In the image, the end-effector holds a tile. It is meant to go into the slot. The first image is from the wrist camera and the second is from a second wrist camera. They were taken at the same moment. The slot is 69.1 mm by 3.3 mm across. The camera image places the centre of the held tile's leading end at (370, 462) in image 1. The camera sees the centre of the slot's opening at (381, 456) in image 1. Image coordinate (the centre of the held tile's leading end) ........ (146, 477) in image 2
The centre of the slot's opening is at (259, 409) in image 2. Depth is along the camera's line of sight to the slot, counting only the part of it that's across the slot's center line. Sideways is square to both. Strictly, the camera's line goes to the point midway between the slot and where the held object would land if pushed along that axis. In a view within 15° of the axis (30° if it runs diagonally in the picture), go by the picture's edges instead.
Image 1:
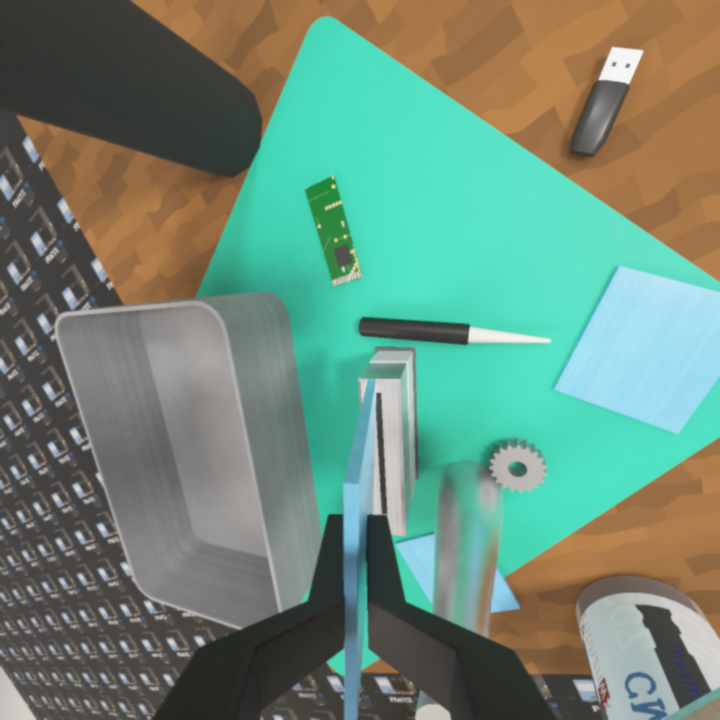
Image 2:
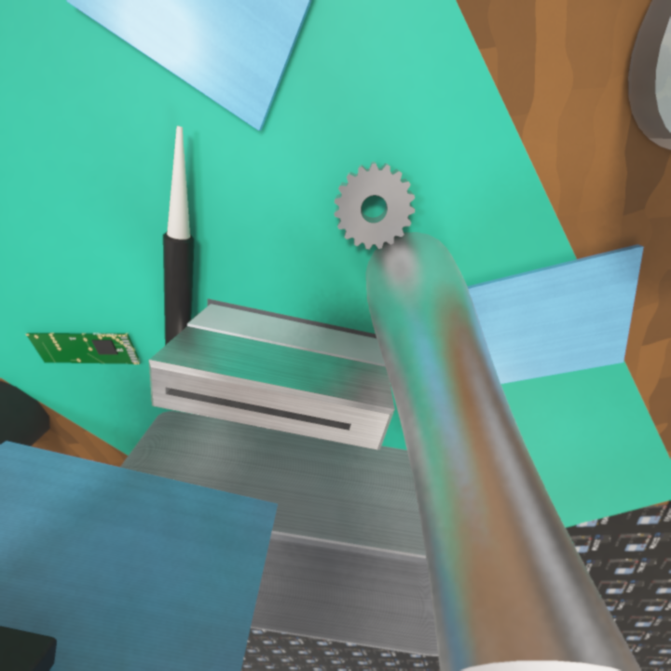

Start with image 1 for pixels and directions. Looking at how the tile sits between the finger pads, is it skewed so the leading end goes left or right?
right
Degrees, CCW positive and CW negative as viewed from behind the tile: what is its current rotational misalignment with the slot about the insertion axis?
-4.3°
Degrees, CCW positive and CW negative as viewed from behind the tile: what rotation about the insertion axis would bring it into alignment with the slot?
4.3°
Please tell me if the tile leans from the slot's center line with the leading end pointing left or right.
left
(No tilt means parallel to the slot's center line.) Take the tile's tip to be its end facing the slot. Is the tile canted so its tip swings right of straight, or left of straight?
Left
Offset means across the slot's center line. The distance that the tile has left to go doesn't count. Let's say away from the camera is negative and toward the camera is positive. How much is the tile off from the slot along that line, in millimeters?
+19.4 mm
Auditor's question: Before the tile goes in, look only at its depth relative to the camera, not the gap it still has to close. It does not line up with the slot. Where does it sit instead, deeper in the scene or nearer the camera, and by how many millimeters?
Nearer the camera, 19.4 mm
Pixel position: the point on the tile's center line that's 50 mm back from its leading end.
(356, 574)
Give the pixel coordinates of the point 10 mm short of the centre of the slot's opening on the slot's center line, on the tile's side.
(377, 467)
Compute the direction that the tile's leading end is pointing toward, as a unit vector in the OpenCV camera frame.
[0.10, -0.28, 0.96]
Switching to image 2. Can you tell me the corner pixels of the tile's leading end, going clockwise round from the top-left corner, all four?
(7, 440), (278, 503), (275, 511), (7, 450)
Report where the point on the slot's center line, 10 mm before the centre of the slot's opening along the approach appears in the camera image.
(251, 428)
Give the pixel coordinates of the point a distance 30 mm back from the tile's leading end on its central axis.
(44, 609)
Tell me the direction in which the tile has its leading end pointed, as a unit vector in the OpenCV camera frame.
[0.01, -0.32, 0.95]
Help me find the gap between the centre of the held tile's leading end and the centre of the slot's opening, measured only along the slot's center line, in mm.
37.1 mm
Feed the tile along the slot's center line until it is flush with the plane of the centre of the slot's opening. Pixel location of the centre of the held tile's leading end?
(206, 391)
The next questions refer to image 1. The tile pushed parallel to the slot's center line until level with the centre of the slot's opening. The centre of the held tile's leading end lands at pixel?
(386, 421)
